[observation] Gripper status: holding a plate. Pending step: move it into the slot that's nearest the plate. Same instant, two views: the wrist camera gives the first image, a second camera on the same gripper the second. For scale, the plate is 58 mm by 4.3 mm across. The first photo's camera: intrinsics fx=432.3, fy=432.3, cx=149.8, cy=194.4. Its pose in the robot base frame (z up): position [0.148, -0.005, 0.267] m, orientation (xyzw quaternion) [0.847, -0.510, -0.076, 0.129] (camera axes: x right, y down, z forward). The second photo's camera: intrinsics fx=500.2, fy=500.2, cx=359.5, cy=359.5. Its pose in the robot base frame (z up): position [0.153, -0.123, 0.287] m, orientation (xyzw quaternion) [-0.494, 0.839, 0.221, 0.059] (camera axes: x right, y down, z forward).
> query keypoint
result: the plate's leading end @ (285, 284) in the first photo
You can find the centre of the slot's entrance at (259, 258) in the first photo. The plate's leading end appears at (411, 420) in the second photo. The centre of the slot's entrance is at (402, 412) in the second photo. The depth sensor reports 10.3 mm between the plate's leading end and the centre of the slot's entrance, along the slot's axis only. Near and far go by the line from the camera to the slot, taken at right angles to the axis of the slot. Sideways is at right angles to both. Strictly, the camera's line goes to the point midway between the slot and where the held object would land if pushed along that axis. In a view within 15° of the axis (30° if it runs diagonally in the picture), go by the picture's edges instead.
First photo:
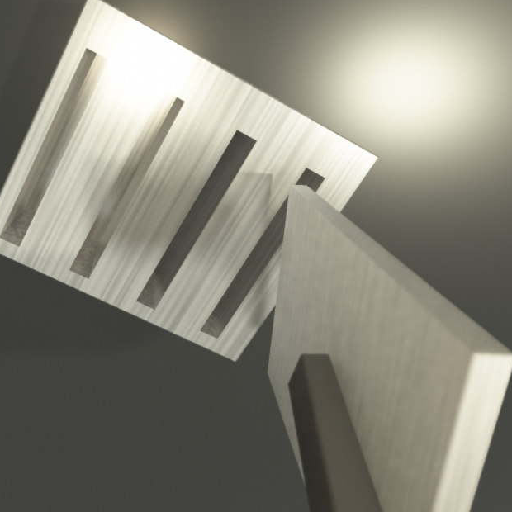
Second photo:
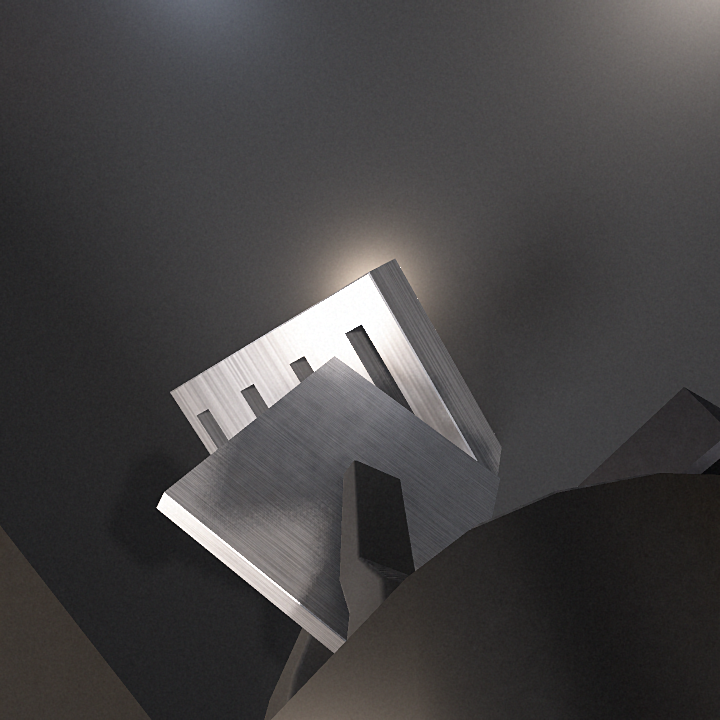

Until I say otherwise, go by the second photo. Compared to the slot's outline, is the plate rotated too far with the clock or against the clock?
against

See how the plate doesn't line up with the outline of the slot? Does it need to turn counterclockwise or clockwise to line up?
clockwise

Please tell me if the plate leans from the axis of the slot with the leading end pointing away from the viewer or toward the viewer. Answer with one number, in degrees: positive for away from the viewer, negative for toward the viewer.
-2.3

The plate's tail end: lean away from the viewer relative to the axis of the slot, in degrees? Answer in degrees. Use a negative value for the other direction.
+2.3

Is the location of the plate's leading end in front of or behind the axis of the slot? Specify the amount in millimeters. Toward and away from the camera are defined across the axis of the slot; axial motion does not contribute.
In front, 4.8 mm

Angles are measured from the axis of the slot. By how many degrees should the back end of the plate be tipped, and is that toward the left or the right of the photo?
1.7°, toward the right.

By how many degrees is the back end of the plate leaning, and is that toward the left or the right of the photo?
1.7°, toward the left.
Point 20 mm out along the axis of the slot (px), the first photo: (278, 292)
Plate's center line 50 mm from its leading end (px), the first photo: (362, 424)
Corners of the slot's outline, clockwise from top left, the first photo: (306, 167), (325, 178), (217, 338), (199, 330)
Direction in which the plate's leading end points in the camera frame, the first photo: [0.04, -0.27, 0.96]
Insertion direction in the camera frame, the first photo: [0.00, -0.30, 0.96]
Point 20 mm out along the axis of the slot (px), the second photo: (384, 442)
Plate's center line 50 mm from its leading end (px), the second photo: (344, 529)
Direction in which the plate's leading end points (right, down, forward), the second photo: [0.36, -0.33, 0.87]
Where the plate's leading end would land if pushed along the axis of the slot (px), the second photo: (419, 406)
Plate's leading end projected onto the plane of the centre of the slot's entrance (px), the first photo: (275, 268)
